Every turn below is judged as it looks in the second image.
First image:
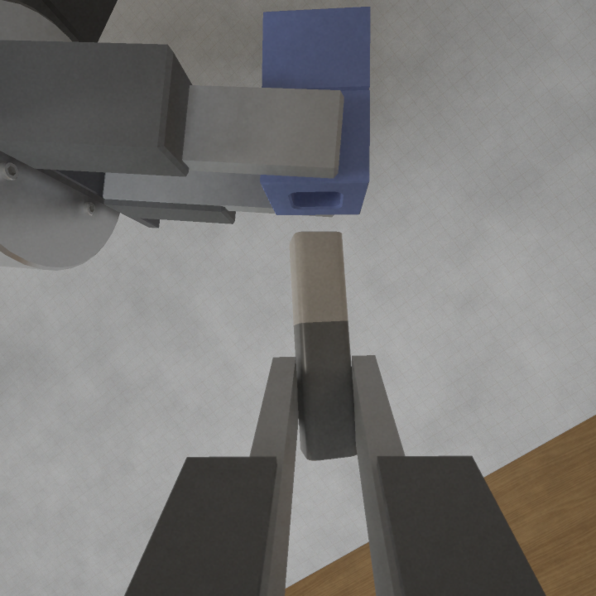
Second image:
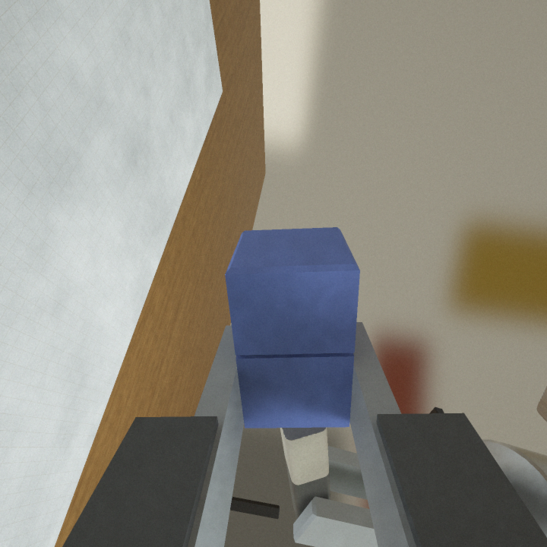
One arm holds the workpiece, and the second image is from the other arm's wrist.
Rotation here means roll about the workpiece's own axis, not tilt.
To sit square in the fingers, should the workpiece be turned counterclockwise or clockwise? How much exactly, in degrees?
14° clockwise
